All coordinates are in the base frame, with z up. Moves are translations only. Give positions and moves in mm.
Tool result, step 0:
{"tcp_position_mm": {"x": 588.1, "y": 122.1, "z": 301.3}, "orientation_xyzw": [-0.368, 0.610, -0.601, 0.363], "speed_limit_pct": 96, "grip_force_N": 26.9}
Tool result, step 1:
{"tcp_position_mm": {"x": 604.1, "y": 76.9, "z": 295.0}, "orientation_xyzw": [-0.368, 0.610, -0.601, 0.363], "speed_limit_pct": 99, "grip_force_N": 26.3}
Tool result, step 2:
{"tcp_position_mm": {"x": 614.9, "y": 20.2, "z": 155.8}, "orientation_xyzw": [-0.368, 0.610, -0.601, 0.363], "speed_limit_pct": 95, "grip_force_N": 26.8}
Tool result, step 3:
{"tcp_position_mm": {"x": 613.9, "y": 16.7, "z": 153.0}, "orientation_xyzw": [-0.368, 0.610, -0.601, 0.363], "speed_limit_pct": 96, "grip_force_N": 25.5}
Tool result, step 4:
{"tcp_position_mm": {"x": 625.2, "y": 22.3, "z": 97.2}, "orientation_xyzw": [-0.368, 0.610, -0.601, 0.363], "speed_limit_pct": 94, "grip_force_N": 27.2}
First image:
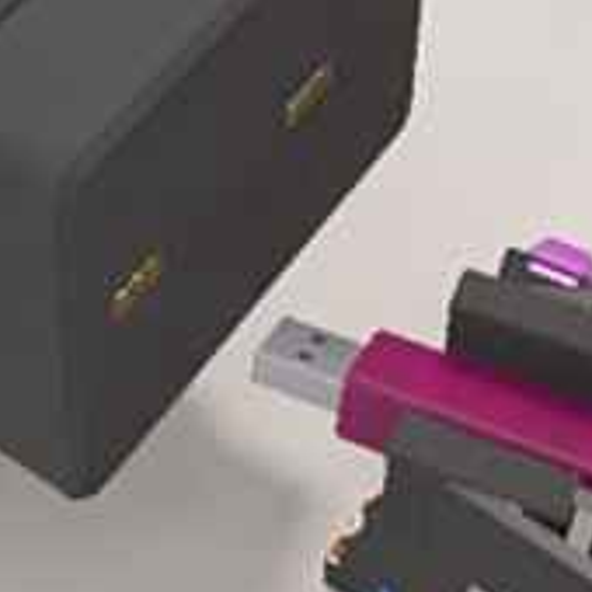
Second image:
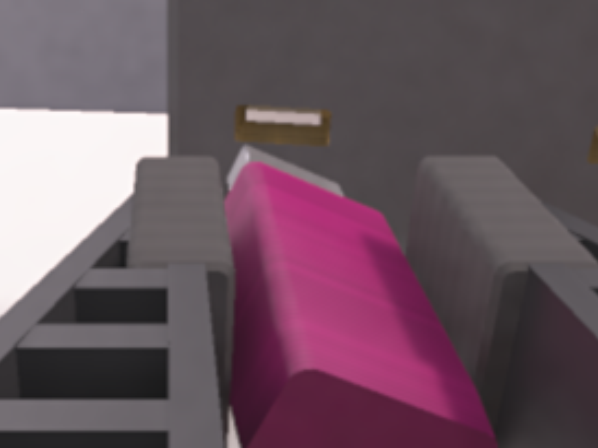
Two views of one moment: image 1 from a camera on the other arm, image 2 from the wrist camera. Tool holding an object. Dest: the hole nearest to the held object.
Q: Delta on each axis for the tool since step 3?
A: {"x": 11.3, "y": 5.6, "z": -55.8}
